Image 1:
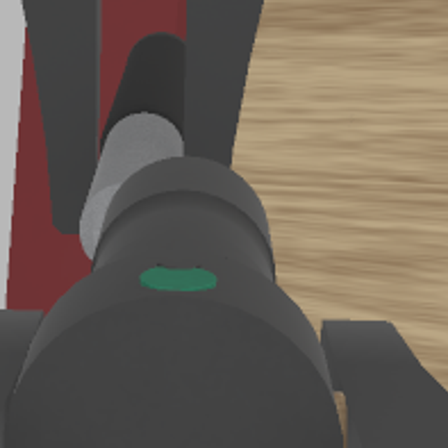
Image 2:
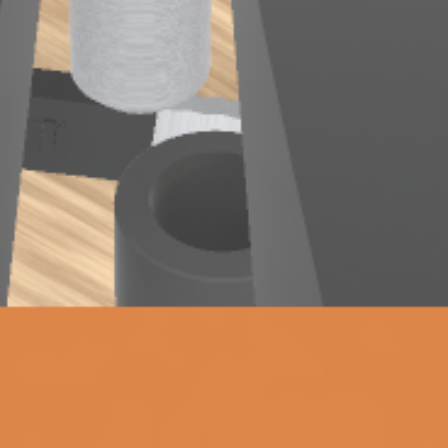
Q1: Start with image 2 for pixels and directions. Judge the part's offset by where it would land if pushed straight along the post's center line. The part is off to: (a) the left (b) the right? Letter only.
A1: b
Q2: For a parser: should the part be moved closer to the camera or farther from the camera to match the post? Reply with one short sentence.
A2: It should be moved farther from the camera.
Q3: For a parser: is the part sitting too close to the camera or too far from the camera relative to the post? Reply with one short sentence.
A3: It is too close to the camera.
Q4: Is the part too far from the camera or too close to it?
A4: Too close to the camera, by 3.2 mm.
